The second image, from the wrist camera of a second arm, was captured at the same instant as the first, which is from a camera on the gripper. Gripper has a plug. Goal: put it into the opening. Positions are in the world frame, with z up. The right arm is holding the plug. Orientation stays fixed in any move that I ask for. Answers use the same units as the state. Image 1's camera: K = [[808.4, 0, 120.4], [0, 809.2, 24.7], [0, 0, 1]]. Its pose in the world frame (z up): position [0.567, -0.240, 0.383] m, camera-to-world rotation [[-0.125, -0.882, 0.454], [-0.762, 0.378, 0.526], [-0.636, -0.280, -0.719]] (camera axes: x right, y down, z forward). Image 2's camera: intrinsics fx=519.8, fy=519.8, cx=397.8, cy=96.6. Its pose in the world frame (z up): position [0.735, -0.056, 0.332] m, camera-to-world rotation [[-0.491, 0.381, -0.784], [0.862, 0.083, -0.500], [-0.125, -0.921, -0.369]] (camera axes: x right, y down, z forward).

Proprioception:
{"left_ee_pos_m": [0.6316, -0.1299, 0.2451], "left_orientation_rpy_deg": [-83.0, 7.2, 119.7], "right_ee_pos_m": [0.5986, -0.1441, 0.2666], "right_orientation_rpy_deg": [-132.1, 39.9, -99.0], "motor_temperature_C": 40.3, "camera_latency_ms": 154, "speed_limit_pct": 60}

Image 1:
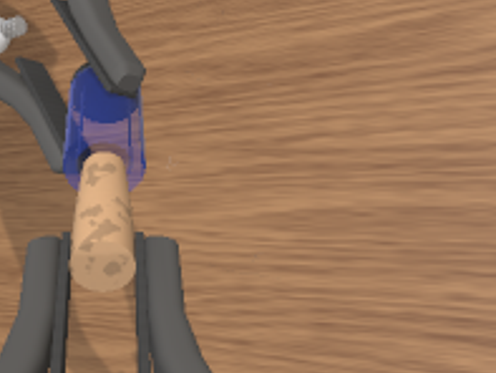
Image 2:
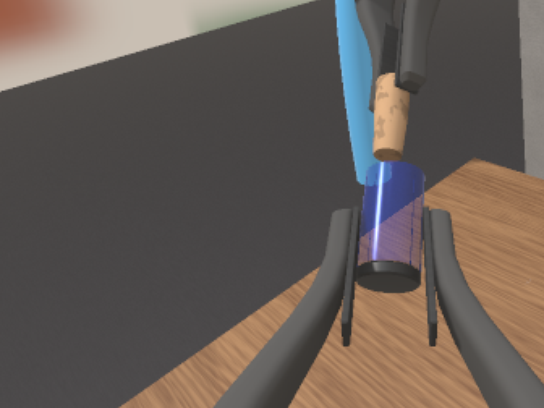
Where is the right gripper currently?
[0.5986, -0.1441, 0.2666]

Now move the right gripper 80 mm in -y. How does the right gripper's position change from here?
[0.0000, -0.0800, 0.0000]

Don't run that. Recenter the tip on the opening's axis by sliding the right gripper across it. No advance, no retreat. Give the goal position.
[0.5967, -0.1422, 0.2648]
